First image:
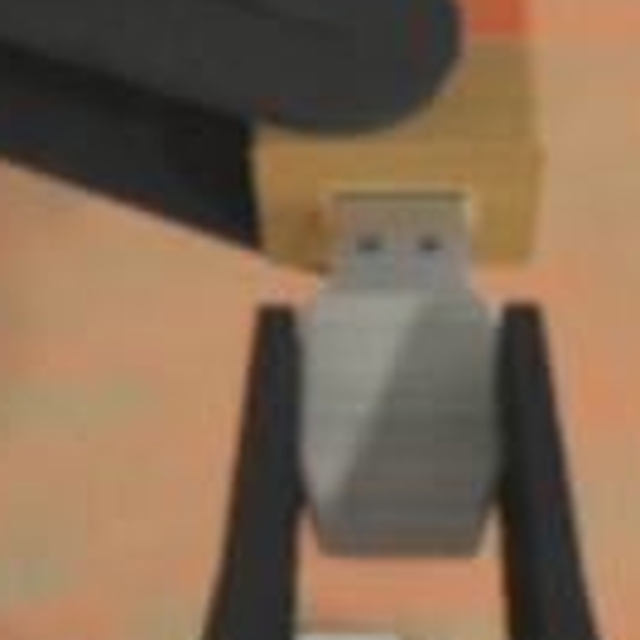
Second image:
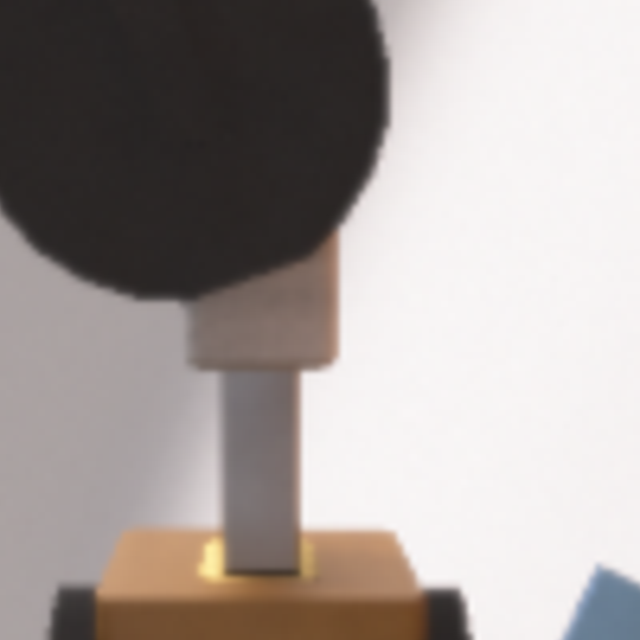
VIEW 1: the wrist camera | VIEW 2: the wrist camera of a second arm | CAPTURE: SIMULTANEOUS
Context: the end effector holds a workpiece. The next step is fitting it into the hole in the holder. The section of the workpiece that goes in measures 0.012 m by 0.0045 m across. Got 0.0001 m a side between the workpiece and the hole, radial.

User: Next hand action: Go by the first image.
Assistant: It's lined up and straight, so push it straight in.
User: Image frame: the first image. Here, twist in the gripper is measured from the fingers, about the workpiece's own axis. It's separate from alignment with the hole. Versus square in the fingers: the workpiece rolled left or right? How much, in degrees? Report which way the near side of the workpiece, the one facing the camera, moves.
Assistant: 0°
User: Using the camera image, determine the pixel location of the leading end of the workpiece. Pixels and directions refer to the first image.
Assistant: (399, 210)
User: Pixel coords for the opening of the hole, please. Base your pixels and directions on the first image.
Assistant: (399, 208)
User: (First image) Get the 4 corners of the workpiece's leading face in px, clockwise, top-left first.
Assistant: (333, 195), (465, 195), (463, 225), (335, 225)
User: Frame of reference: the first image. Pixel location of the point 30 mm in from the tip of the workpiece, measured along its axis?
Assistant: (398, 502)
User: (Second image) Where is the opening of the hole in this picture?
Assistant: (259, 559)
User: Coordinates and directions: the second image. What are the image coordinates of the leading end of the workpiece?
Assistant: (260, 556)
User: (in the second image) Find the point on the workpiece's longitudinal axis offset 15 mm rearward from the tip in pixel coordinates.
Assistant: (260, 310)
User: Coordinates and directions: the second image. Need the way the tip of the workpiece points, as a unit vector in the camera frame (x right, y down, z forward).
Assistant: [0.00, 0.98, 0.20]
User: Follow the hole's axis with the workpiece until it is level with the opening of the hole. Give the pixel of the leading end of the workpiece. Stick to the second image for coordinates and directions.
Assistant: (260, 559)
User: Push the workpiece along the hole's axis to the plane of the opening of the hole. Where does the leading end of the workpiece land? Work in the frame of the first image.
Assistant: (399, 208)
